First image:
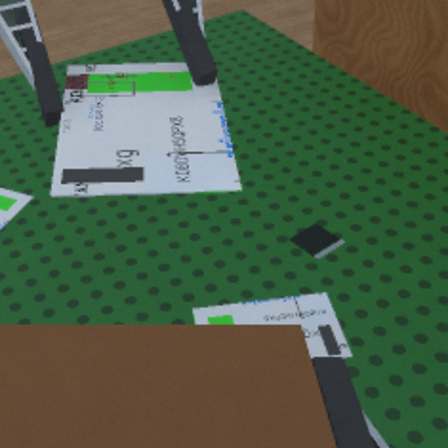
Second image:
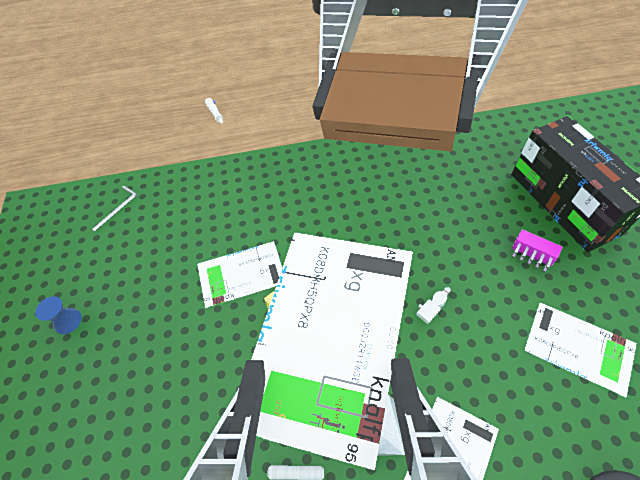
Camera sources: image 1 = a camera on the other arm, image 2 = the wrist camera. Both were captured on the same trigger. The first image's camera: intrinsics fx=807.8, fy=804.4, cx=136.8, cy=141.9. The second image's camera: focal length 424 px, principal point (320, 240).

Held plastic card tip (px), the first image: (146, 193)
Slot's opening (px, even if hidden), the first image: (137, 353)
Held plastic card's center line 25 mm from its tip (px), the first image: (144, 148)
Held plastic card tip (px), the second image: (351, 242)
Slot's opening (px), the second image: (385, 135)
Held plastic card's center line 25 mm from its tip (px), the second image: (338, 292)
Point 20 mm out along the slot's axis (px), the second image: (377, 167)
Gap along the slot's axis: 64.2 mm
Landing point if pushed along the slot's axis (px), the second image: (380, 130)
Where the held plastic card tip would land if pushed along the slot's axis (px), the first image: (149, 341)

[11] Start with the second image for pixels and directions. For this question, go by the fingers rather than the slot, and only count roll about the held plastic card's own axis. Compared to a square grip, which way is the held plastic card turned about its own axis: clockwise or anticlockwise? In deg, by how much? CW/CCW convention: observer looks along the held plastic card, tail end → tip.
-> 5.9° anticlockwise

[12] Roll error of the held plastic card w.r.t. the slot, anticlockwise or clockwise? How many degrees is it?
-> 1.4° clockwise

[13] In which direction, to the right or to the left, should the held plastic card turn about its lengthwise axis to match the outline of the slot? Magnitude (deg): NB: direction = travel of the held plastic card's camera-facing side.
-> 1.4° left

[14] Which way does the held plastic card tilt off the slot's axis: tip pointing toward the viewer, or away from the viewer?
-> Away

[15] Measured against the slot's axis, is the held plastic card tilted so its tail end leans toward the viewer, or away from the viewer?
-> Toward

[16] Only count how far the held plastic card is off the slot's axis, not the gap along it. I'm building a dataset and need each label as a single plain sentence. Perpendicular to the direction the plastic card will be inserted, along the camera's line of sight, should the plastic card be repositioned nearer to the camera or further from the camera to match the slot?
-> It should be repositioned further from the camera.

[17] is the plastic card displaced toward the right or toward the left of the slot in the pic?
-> toward the left

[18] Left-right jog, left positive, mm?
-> -3.1 mm

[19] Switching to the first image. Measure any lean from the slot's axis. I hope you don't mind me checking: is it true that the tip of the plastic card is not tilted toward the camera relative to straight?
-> Yes
